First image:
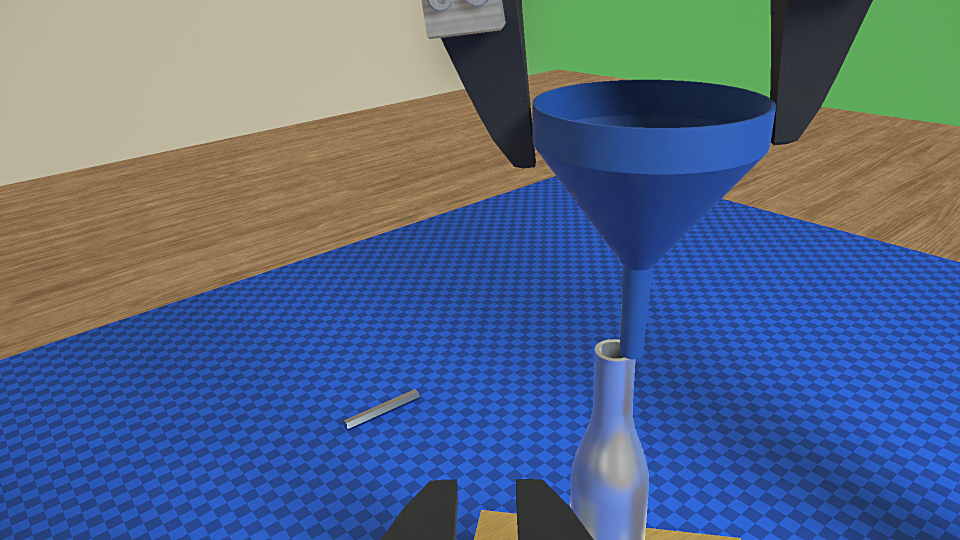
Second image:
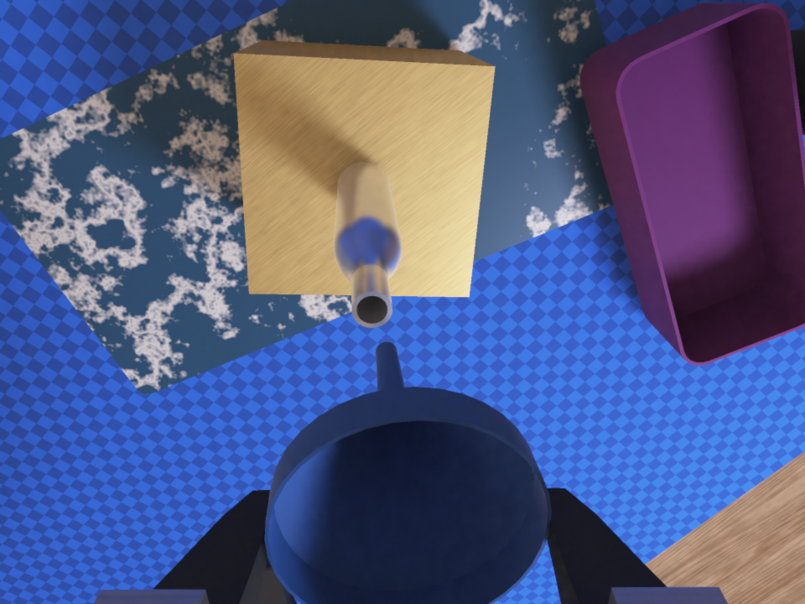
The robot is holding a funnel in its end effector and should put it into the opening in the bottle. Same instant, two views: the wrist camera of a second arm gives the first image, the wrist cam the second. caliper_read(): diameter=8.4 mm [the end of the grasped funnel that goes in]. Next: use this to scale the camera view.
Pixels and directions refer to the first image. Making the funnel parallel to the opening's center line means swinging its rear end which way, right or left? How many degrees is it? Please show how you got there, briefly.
Tip at (631, 353)
50 mm back along its center line: (642, 193)
If it were straight, that would be at (640, 194)
The difference has a component of 2.7 px right
At about 3.86 px/mm, that's 2.7 / 3.86 = 0.7 mm
Its rear end leans asin(0.7 / 50) = 1° that way, so its tip points left
Final answer: Left, 1°

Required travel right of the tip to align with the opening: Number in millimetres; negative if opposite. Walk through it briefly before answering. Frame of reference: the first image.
Tip at (631, 353), opening at (615, 350)
Gap along the axis ≈ 6.4 mm
Pushed straight in, it lands at (630, 371)
Its miss has a component of 16.1 px right
Scale that way ≈ 3.31 px/mm
Offset = 16.1 / 3.31 = 4.9 mm
Final answer: -4.9

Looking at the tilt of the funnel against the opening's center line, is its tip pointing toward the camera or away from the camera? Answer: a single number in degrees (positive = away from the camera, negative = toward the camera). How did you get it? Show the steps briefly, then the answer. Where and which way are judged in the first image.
If it were straight, the funnel would be seen about 57° from end-on
It's seen about 58° from end-on
Its rear end leans 58 - 57 = 1° away from the camera, so its tip points toward the camera
Final answer: -1

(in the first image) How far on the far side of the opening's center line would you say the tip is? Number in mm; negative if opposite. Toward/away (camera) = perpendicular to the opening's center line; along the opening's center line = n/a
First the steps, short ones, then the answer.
The first image: tip at (631, 353), opening at (615, 350)
The second image: tip at (386, 351), opening at (372, 309)
Let g be the gap along the axis, d the offset away from the first image's camera, and s the offset to the right in the first image
s ≈ 4.9 mm
In the first image it looks -0.6 mm out along the axis: 0.84 g + 0.54 d - 0.01 s = -0.6
In the second image it looks 13.2 mm out along the axis: 0.46 g - 0.88 d + 0.1 s = 13.2
Solving: g = 6.5 mm, d = -11.1 mm
Final answer: -11.1

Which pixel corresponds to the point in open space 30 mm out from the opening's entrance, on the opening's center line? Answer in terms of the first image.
(618, 264)

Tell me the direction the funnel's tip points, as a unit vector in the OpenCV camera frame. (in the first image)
[0.03, 0.90, 0.43]

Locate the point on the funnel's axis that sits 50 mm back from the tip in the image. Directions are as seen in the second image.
(400, 455)

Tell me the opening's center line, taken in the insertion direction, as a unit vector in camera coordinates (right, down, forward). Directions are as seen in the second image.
[-0.08, -0.44, 0.89]

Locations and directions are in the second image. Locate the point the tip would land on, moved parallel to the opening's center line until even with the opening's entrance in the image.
(385, 340)
